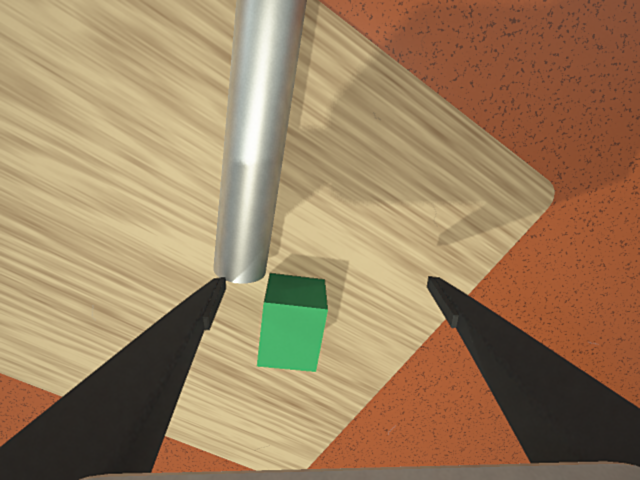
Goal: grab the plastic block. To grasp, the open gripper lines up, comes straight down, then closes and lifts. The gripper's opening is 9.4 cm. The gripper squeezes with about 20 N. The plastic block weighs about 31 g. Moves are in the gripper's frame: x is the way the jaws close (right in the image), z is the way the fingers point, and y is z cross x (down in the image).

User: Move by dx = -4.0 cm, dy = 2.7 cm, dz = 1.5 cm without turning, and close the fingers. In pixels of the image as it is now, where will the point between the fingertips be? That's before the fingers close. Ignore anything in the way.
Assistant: (249, 313)

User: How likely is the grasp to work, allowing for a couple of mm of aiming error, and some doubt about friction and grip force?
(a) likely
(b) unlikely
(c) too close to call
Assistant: a
